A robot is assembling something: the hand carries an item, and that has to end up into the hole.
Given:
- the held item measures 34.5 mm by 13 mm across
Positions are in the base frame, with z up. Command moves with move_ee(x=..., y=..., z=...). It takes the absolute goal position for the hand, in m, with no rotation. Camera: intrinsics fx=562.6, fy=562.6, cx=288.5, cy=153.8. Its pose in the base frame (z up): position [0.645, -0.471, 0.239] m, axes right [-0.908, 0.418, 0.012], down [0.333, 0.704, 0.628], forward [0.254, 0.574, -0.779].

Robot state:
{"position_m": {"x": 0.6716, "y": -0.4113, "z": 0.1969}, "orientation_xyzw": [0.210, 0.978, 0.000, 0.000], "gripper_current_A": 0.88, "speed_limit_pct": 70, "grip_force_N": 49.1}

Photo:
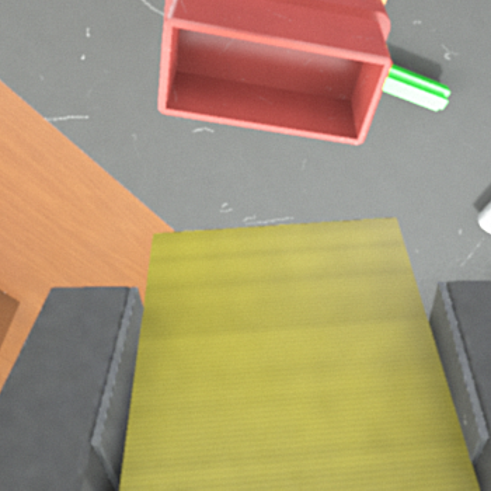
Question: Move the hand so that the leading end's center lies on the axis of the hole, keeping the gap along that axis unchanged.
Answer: move_ee(x=0.6699, y=-0.4173, z=0.1969)
